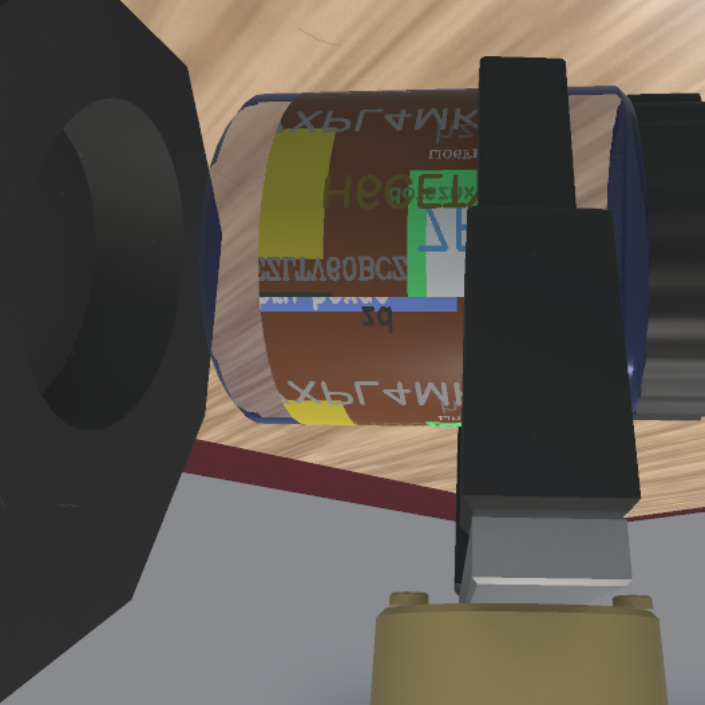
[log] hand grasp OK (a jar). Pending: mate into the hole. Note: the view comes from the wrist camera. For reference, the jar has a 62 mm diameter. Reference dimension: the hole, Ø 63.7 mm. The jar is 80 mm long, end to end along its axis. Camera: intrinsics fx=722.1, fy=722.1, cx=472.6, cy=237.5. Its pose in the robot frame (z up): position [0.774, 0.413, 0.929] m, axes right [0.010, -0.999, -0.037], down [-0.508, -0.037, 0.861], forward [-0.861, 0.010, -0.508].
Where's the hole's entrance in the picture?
[119, 263]

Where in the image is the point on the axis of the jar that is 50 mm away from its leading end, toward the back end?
[527, 256]

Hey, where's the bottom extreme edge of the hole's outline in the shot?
[108, 427]

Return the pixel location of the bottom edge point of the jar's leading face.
[265, 409]

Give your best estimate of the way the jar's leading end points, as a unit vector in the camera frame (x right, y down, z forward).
[-1.00, 0.01, 0.08]

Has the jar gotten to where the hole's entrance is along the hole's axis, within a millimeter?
no

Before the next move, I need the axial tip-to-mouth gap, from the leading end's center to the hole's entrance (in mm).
29.4 mm

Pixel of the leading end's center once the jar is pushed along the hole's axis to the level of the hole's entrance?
[113, 250]

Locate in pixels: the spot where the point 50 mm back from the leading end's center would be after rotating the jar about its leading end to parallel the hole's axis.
[526, 269]

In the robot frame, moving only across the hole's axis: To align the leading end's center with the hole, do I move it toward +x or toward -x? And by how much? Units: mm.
-x, 3.5 mm

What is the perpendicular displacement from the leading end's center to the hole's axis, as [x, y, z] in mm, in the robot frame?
[-3.5, 0.1, 0.9]

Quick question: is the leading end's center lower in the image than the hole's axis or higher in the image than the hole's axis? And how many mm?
higher, 2.4 mm

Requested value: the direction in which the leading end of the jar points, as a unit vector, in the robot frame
[-0.08, 1.00, 0.00]

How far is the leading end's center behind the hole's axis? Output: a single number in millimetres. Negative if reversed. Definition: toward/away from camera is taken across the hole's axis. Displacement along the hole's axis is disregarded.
-2.7

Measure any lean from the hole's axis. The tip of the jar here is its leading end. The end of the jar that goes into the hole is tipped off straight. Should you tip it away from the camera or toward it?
toward

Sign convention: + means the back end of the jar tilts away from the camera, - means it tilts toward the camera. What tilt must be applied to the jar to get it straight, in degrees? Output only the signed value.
+5

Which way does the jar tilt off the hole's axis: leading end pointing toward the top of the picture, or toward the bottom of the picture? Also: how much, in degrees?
down, 3 deg
